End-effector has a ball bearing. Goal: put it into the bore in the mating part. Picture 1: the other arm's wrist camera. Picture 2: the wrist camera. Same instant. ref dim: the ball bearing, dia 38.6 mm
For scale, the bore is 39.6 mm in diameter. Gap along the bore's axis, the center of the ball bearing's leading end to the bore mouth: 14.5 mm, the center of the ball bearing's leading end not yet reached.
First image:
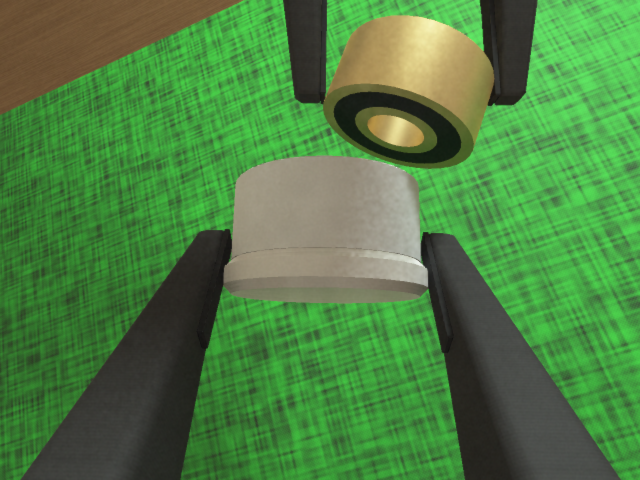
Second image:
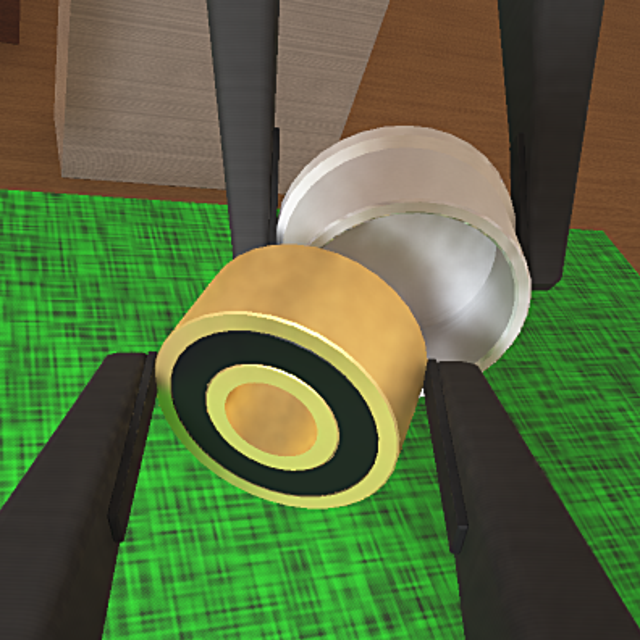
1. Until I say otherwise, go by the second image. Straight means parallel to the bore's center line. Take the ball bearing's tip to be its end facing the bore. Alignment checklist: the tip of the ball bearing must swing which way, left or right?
left
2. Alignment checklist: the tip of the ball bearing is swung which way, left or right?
right
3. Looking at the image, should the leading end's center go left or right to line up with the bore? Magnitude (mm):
Right, 16.3 mm
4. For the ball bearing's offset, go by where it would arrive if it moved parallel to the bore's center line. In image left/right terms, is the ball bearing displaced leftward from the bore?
Yes
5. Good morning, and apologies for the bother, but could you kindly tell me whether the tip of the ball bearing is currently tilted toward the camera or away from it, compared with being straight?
Away
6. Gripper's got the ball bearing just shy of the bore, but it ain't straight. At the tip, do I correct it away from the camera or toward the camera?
Toward
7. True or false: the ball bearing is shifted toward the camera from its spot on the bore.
True
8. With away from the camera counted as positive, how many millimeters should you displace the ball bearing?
5.4 mm
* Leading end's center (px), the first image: (395, 131)
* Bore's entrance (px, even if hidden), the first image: (326, 189)
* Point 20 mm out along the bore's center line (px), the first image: (327, 116)
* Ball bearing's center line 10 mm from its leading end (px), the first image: (407, 97)
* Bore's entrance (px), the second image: (402, 312)
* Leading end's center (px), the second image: (310, 348)
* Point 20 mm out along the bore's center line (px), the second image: (414, 387)
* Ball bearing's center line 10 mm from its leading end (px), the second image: (289, 386)
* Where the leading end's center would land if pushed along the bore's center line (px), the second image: (310, 296)
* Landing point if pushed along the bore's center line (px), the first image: (396, 186)
